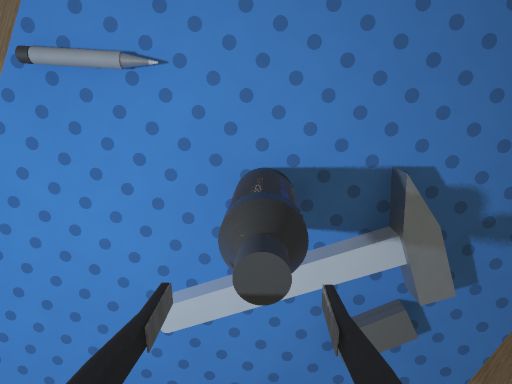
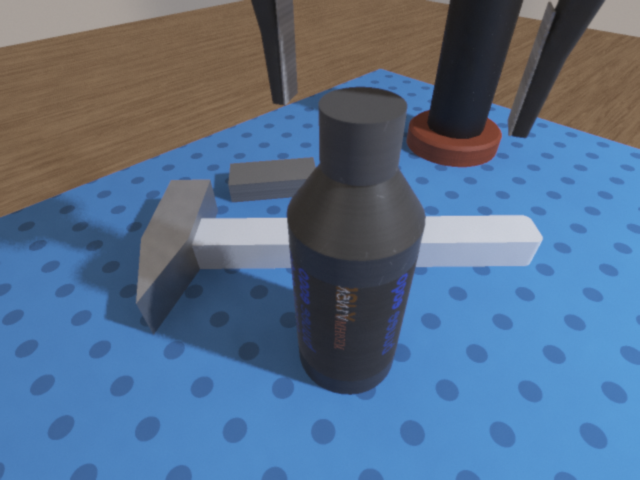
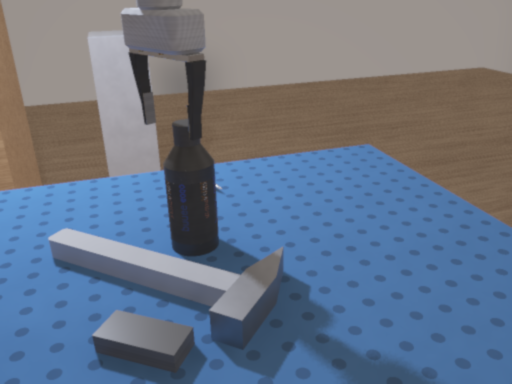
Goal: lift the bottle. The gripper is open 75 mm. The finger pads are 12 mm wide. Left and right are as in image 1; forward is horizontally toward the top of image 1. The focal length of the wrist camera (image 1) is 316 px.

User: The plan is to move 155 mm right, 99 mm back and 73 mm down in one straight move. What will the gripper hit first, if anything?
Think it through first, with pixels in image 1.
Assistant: Path of the gripper's tip: [246, 294] to [450, 357]
Height above the table: 137 mm to 65 mm
Nothing is in the way.
Answer: Nothing

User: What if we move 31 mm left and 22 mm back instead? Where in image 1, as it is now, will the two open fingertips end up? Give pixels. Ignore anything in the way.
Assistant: [116, 328] and [259, 331]

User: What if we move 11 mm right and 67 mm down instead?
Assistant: [215, 240] and [322, 241]

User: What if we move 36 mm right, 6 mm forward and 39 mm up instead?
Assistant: [234, 337] and [438, 341]

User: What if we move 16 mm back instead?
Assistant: [174, 320] and [320, 323]
